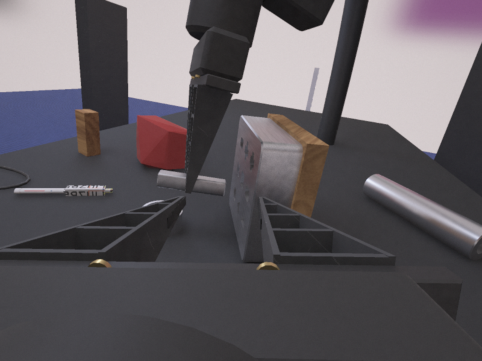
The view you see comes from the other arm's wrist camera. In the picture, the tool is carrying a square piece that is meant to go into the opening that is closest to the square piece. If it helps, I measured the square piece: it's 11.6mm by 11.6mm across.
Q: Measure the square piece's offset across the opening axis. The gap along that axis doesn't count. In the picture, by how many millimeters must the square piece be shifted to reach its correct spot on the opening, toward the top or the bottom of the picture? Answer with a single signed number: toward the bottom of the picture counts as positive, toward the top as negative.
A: -7.2 mm
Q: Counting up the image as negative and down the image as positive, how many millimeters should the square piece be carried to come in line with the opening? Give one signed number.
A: -7.2 mm
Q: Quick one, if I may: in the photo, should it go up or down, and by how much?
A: Up, 7.2 mm
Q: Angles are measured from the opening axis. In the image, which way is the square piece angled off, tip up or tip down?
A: Tip down
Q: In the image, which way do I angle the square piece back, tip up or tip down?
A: Tip up
